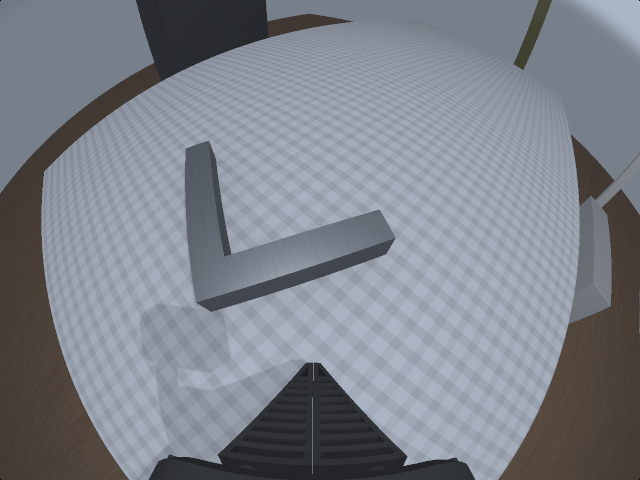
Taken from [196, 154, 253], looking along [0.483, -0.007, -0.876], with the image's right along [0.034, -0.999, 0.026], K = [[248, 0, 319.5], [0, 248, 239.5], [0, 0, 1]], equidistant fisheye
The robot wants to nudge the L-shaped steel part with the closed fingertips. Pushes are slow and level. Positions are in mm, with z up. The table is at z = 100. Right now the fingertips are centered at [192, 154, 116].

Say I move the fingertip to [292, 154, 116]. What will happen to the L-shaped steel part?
It slides, and turns counterclockwise by about 25° (seen from above).
